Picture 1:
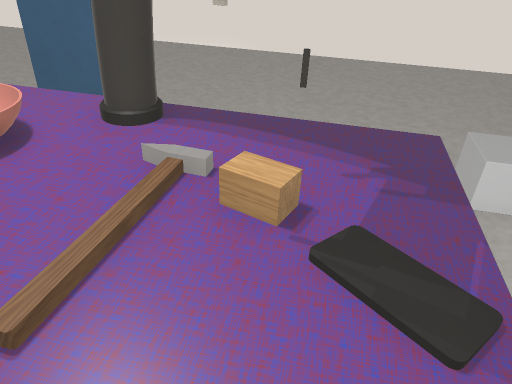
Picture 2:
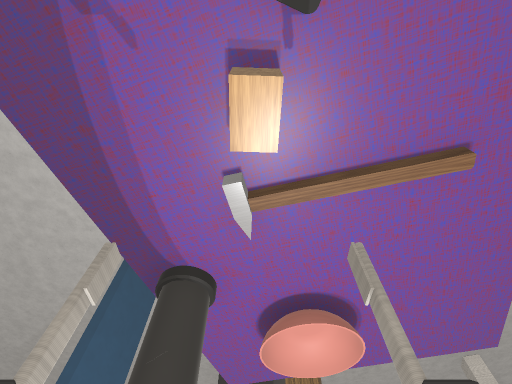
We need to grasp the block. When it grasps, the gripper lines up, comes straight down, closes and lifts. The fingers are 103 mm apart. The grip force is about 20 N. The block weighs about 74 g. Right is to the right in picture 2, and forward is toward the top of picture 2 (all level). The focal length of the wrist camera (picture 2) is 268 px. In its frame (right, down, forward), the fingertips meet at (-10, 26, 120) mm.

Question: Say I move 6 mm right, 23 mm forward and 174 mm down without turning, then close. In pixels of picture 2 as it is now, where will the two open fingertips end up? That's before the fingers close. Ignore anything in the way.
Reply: (197, 100) and (306, 100)

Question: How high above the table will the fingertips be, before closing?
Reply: 13 mm

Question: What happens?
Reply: It's held firmly, and lifts cleanly.

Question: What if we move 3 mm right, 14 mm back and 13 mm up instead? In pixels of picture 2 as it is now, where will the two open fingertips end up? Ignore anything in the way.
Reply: (121, 294) and (358, 294)

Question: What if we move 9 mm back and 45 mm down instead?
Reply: (154, 208) and (324, 208)

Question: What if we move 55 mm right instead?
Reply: (242, 250) and (472, 250)

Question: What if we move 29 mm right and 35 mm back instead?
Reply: (193, 298) and (392, 298)
